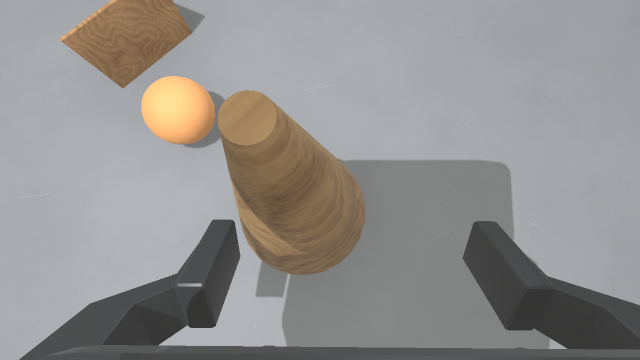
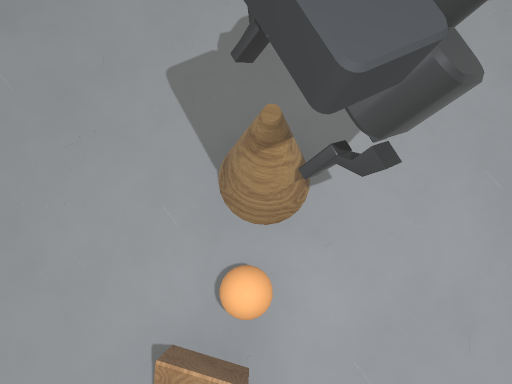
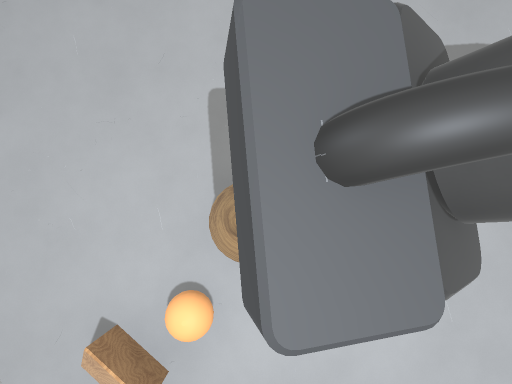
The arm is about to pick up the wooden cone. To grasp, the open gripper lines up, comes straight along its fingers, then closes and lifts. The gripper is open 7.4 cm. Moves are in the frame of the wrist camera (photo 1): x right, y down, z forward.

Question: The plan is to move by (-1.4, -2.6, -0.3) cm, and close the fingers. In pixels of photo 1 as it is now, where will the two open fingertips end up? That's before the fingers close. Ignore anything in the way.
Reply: (192, 159) and (428, 160)

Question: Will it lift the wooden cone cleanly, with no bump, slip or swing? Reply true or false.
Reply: true

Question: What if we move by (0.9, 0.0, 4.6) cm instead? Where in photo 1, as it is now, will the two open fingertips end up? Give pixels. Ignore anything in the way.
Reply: (283, 219) and (435, 220)

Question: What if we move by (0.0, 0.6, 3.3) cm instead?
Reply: (259, 236) and (428, 237)

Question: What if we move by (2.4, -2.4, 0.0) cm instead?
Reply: (312, 166) and (541, 167)
